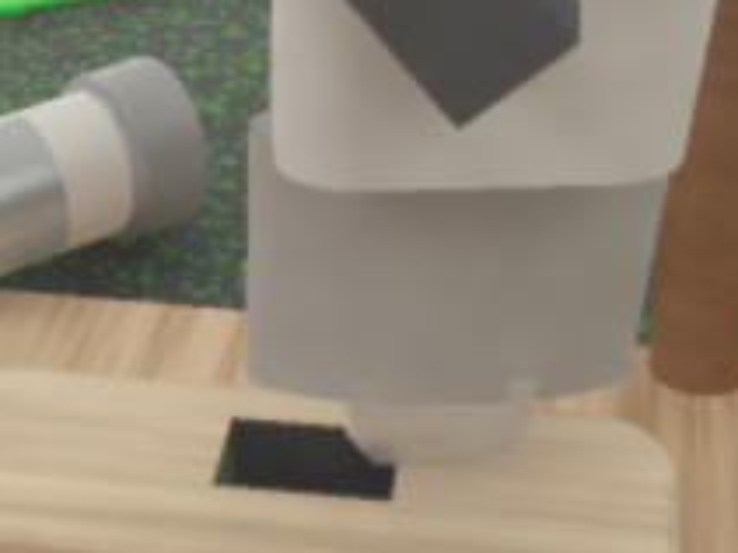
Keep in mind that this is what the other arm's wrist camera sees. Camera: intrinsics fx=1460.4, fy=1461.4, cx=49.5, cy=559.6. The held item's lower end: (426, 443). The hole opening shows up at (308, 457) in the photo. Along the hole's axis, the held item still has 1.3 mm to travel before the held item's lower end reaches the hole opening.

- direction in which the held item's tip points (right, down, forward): [0.07, 0.78, 0.62]
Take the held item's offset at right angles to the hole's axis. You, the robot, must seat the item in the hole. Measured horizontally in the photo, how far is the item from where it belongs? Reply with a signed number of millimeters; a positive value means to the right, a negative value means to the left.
+14 mm
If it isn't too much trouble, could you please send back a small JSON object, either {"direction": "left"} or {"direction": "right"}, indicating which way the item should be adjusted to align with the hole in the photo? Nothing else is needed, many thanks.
{"direction": "left"}
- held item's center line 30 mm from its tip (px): (452, 205)
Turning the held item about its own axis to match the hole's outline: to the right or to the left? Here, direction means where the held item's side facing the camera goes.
left
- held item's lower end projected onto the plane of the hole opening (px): (425, 452)
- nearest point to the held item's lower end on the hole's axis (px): (308, 449)
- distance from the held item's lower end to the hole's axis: 14 mm
